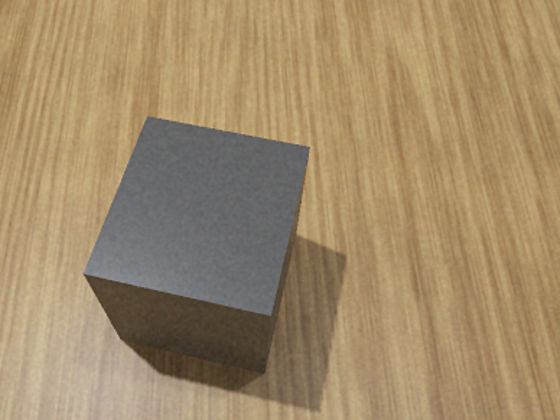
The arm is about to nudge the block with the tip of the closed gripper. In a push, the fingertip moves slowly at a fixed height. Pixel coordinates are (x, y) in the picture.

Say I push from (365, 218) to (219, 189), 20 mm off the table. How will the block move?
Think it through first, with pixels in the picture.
In the picture, it goes mostly left.
The center of mass is at (208, 250). Projected to the push's height, it's at (209, 258).
The push's line passes above the center of mass.
Pushing left, above the center of mass, turns it counterclockwise.
Answer: It slides, and turns counterclockwise by about 55° (seen from above).
